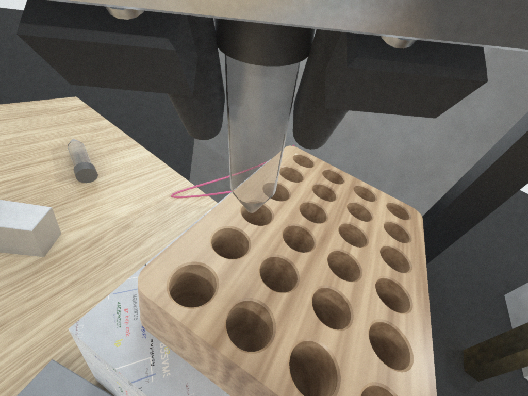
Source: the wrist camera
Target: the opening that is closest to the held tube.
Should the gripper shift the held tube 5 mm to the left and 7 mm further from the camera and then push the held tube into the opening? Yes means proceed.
No. Tilt the held tube's rear end 9.2 deg to the right and 13.9 deg further from the camera, pivoting on its lower end. Then make that move, and slide it straight in.
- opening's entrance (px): (230, 241)
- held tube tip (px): (251, 208)
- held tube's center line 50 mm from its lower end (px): (257, 128)
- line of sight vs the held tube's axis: 34.8 deg
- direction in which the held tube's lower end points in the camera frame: [-0.08, 0.60, 0.79]
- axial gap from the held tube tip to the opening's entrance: 38 mm
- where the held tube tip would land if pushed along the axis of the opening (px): (235, 252)
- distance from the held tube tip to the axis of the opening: 8 mm
